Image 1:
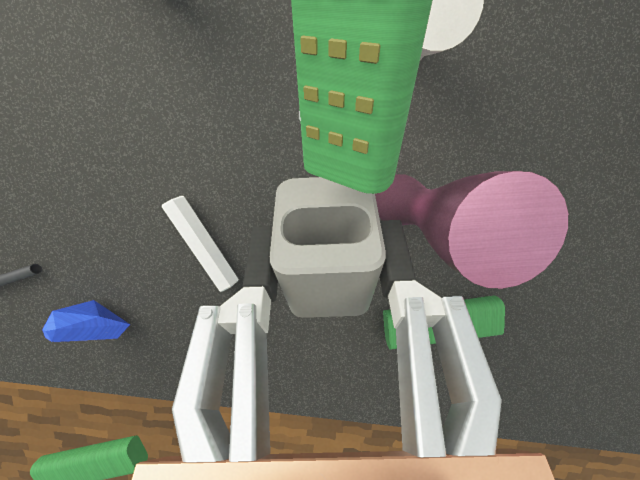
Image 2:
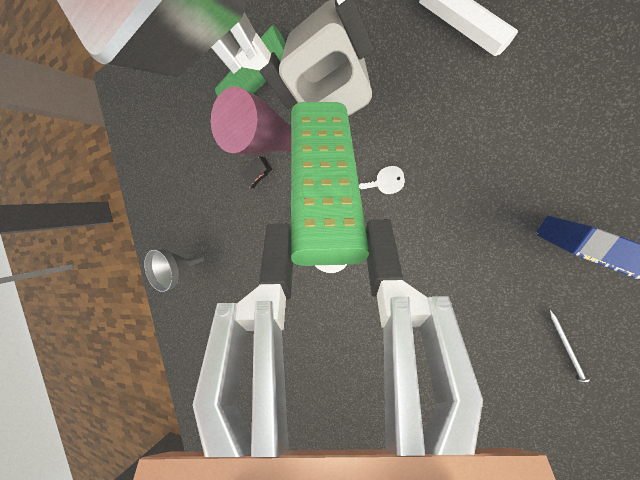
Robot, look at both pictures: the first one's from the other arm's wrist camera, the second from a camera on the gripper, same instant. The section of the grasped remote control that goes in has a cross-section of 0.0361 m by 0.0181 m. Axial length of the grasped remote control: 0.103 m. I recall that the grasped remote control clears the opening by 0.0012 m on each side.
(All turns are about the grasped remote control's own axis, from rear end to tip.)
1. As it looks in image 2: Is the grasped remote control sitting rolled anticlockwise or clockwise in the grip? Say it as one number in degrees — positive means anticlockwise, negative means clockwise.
-5.0
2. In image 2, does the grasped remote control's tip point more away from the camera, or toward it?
Away
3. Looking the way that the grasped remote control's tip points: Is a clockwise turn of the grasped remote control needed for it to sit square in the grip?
No
